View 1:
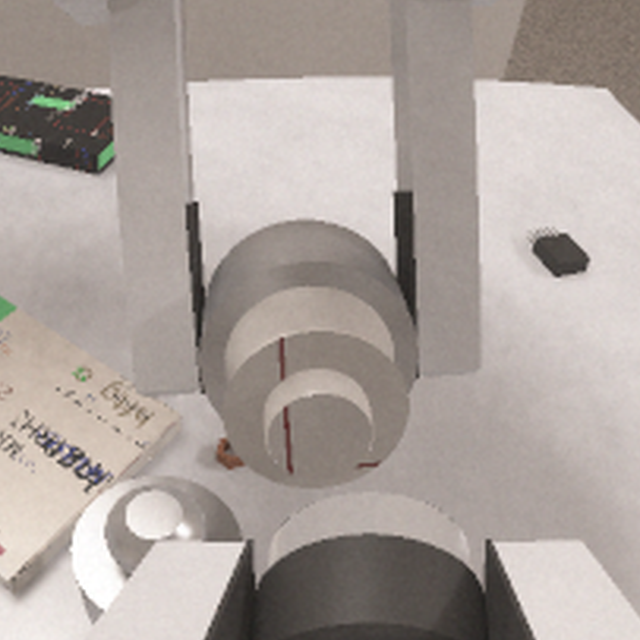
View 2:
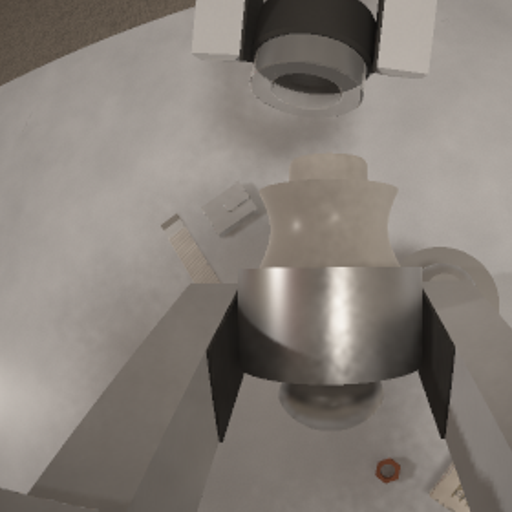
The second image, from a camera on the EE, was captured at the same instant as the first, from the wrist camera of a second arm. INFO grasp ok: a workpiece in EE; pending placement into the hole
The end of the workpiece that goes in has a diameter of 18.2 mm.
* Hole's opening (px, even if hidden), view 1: (369, 558)
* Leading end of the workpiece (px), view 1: (319, 438)
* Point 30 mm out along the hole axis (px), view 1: (369, 425)
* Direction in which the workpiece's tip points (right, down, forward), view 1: [0.13, 0.57, -0.81]
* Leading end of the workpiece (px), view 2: (328, 162)
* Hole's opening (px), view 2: (306, 92)
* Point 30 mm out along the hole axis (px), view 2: (290, 202)
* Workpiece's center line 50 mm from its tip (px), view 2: (331, 377)
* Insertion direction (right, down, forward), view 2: [0.11, -0.97, 0.20]
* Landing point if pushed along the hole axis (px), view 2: (337, 85)
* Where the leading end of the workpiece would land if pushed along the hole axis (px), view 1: (313, 535)

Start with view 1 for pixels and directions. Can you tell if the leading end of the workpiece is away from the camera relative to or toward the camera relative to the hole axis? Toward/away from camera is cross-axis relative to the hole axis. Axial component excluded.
Toward

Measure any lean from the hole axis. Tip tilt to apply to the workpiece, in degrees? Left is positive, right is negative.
+7.0°

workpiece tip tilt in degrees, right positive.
7.0

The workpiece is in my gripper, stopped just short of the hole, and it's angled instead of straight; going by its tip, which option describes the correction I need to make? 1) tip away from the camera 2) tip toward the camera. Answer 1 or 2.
1

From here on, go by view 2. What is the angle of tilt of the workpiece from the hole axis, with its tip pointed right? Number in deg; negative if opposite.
-7.8

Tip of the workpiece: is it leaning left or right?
Left.

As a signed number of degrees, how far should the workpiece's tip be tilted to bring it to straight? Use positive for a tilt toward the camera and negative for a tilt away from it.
-7.0°
